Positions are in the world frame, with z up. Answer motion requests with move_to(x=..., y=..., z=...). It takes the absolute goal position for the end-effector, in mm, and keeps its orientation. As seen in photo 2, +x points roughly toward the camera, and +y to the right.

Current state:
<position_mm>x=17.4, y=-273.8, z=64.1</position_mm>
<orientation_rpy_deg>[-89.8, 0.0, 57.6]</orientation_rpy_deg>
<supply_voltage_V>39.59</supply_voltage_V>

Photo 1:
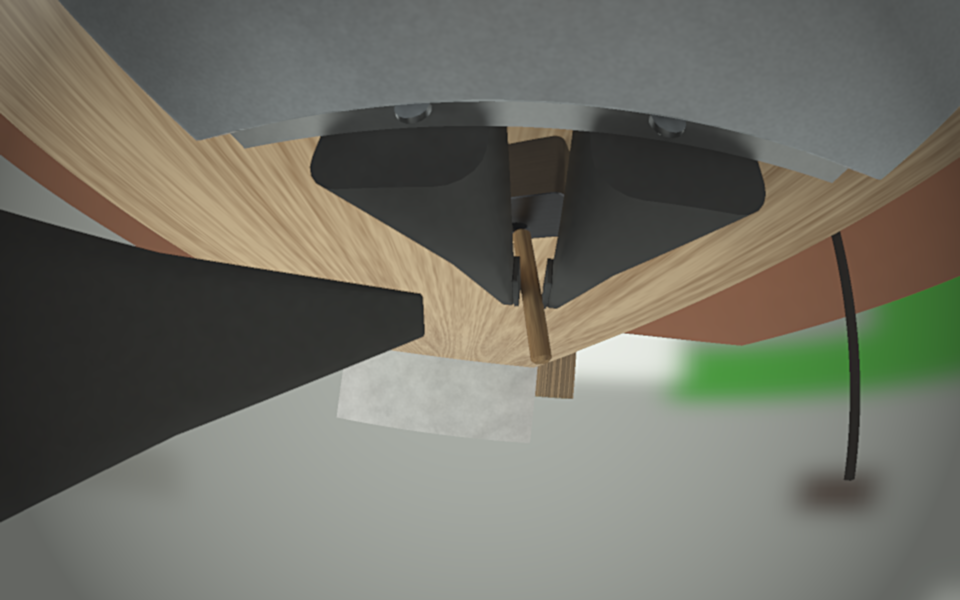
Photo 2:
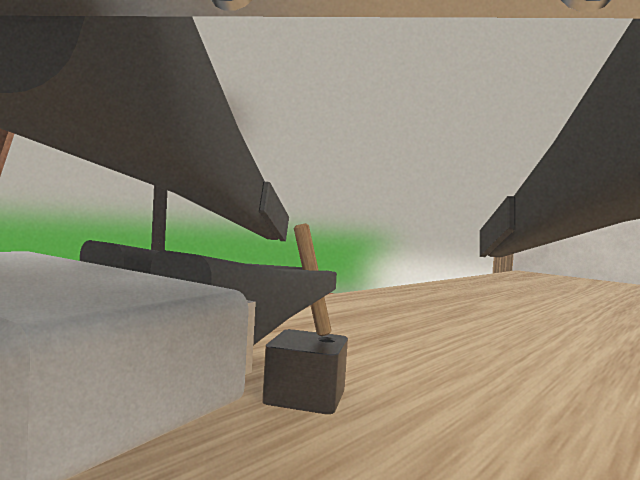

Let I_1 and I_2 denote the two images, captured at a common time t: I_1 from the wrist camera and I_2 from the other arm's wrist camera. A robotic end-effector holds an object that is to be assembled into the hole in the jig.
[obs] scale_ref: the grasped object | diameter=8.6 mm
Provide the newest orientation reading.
[-89.8, 0.0, 57.6]
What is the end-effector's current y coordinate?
-273.8 mm
